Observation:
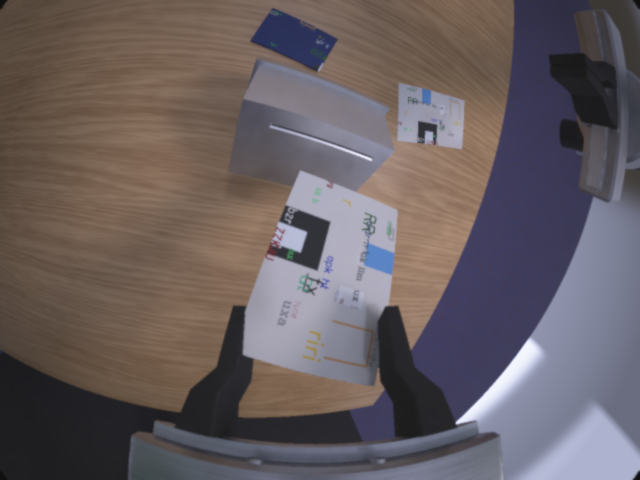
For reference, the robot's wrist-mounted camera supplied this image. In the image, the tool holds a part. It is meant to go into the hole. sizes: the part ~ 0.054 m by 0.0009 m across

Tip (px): [350, 190]
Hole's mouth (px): [325, 141]
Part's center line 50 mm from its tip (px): [329, 282]
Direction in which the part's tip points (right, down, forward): [0.23, -0.83, 0.50]
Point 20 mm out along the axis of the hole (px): [325, 171]
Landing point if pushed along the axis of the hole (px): [348, 165]
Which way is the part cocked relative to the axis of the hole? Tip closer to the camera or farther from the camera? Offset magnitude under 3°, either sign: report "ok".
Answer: Farther
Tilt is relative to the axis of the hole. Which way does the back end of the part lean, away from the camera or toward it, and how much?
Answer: Toward the camera, 7 degrees.
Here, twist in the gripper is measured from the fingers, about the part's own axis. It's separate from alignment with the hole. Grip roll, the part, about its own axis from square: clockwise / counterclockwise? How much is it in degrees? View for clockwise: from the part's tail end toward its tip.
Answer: Clockwise, 16°
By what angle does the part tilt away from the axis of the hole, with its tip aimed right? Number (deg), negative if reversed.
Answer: 12
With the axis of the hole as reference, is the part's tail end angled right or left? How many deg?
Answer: Left, 12°
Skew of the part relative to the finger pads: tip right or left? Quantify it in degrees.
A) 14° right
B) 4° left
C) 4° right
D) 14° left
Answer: A
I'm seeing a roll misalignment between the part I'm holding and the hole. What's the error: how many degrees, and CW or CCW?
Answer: 8° CCW
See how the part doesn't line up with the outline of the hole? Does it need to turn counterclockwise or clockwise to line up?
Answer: clockwise
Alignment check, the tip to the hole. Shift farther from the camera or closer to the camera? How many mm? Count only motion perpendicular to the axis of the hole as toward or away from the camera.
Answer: Closer, 17.9 mm
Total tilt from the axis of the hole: 14°
